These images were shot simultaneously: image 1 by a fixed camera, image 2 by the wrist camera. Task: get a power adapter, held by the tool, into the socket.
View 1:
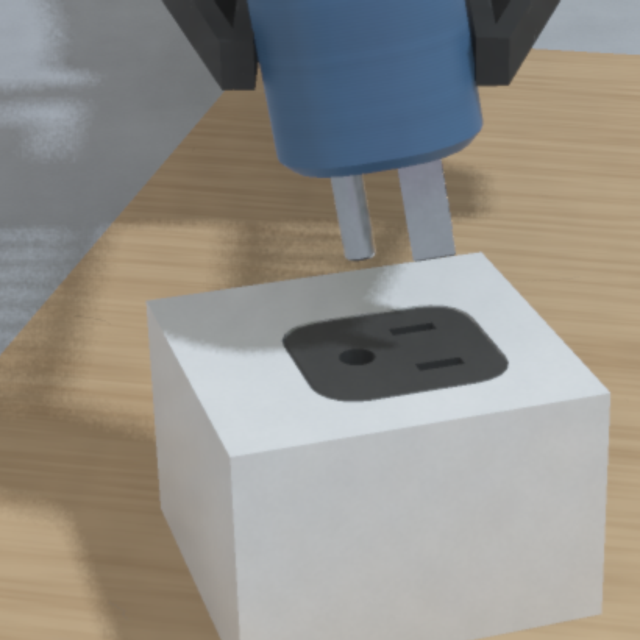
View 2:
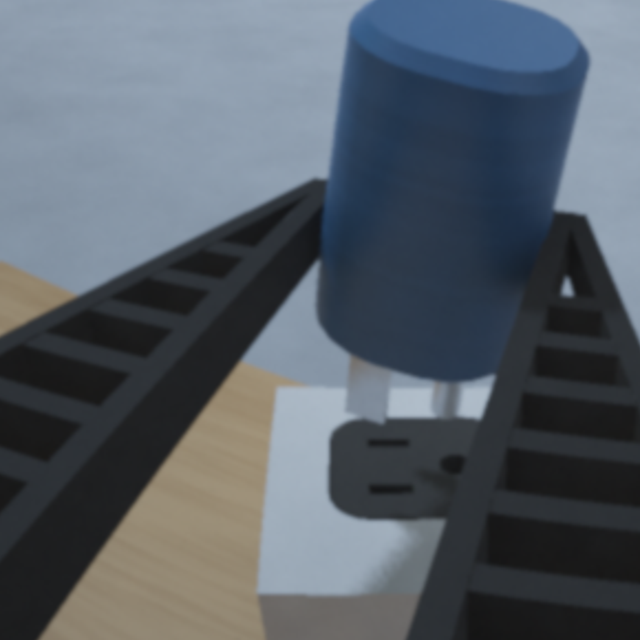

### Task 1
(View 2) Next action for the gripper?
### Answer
Swing the power adapter's tail end 7 degrees left and 9 degrees farther from the camera, pivoting on its lower end. Turn it 17 degrees counterclockwise, as seen from its tail end. Shift the power adapter 2 mm right and 3 mm farther from the camera. Then guide it straight in.

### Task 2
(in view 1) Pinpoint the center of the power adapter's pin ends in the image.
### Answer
(399, 250)

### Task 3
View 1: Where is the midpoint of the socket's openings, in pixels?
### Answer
(394, 351)

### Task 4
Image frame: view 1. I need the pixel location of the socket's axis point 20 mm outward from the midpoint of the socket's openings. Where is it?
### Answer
(392, 229)

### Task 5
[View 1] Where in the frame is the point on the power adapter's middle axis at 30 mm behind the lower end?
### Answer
(366, 54)

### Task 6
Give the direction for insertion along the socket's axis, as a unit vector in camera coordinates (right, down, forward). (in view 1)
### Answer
[0.00, 0.89, 0.46]

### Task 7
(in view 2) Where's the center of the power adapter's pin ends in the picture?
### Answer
(408, 400)

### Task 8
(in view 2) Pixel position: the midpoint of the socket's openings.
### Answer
(420, 465)

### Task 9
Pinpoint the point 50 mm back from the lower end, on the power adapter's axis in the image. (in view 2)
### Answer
(456, 117)

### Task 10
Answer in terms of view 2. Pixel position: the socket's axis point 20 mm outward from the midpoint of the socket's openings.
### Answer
(419, 364)

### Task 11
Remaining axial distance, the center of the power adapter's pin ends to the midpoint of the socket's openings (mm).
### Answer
15 mm

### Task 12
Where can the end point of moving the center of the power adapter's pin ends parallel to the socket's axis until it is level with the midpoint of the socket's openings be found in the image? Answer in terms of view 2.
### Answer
(409, 475)

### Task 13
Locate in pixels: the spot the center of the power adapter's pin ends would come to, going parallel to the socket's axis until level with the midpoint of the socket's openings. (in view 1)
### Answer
(400, 341)

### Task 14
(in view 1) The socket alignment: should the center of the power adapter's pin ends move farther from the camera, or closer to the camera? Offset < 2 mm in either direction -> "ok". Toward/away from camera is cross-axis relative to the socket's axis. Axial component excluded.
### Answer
closer

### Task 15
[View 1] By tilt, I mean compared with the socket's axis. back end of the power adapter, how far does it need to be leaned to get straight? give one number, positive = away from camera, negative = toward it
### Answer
-7°

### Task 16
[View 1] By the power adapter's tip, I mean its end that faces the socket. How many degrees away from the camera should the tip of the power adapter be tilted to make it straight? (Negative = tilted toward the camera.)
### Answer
7°
